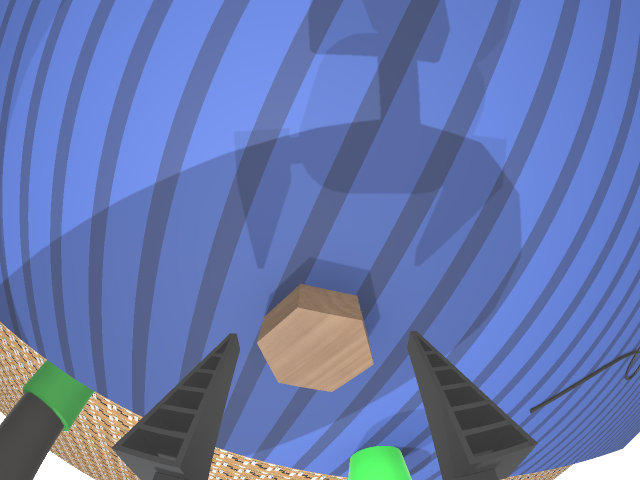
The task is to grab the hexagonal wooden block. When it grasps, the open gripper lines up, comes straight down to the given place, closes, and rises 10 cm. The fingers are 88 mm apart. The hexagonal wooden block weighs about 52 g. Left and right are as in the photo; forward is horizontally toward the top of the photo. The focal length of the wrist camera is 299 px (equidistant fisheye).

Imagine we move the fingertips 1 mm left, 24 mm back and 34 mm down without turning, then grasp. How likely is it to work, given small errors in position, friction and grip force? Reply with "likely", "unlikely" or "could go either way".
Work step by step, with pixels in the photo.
Open fingertips: [254, 336] and [389, 335]
Their height above the table: 8 mm
Way in: clear.
The fingers overlap it by 18 mm from their tips.
Width at the pads: 67 mm
Once gripped, the pads press on it about 15° from head-on.
Weight: about 52 g
Center of mass: [316, 341], 1 mm horizontally from the middle of where it's gripped
The pads can hold that.
Answer: likely

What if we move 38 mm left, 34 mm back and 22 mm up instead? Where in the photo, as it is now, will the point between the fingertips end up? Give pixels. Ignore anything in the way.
[250, 413]

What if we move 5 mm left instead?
[313, 343]

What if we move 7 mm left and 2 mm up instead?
[310, 346]
